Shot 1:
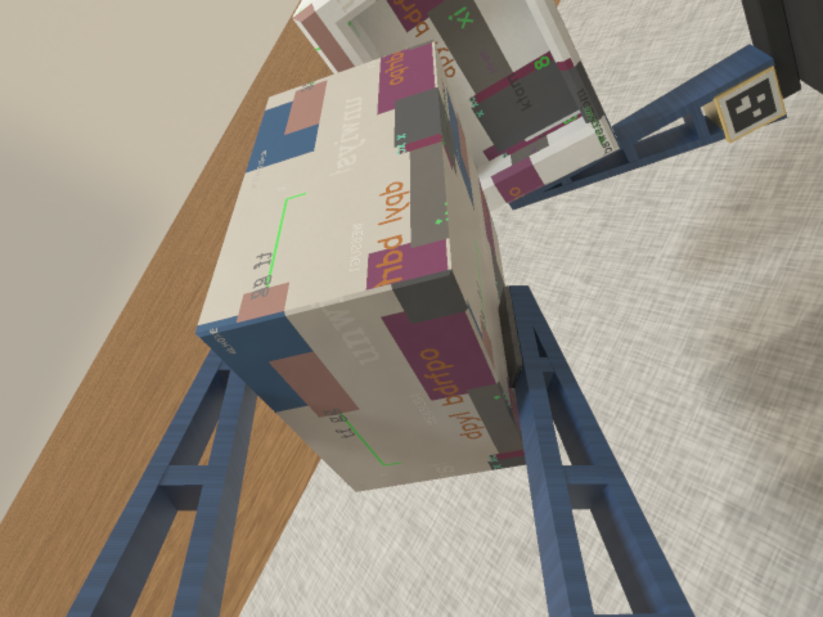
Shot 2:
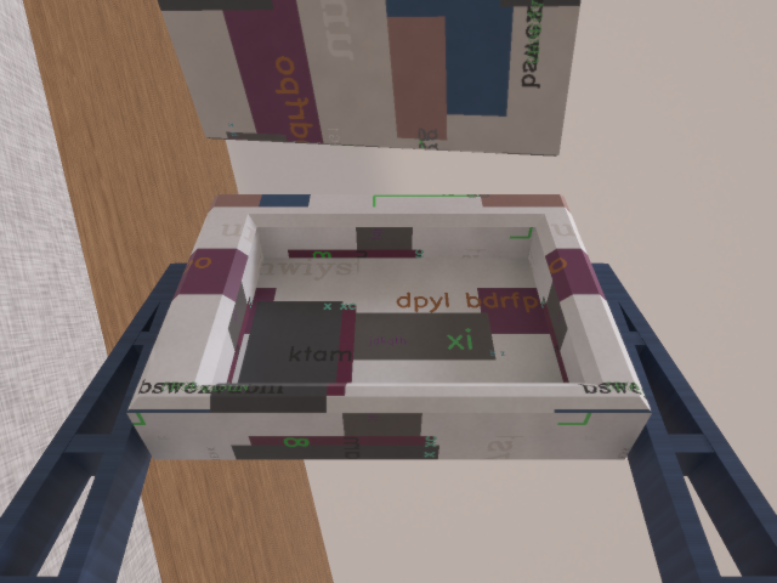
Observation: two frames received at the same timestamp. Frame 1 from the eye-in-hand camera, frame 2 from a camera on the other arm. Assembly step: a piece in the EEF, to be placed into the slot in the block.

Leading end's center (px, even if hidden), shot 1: (395, 172)
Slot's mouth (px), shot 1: (473, 80)
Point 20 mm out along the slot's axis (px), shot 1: (476, 113)
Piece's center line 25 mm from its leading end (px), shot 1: (394, 237)
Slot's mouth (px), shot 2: (397, 286)
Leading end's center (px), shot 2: (397, 93)
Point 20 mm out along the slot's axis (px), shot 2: (398, 196)
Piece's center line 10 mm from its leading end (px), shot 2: (393, 38)
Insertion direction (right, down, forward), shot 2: [0.00, 0.73, 0.69]
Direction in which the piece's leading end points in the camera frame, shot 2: [0.09, 0.72, 0.69]
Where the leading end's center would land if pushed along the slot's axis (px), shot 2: (396, 210)
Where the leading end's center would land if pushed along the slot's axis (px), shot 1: (401, 123)
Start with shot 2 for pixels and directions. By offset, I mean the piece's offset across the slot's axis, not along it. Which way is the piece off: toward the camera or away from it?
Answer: Away from the camera, 23.9 mm.
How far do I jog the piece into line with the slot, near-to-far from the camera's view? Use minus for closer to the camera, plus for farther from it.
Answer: -23.9 mm
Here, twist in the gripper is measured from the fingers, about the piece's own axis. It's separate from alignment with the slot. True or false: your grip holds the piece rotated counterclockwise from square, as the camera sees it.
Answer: True
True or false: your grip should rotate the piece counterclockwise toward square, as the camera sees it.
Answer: False
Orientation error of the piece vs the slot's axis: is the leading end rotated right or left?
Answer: Right
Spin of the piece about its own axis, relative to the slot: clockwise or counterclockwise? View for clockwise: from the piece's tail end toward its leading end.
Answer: Clockwise
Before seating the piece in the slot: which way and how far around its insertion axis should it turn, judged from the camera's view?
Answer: counterclockwise 14°
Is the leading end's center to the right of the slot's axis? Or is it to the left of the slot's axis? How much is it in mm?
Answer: 0.4 mm left
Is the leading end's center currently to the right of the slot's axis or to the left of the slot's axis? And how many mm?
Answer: 0.4 mm left
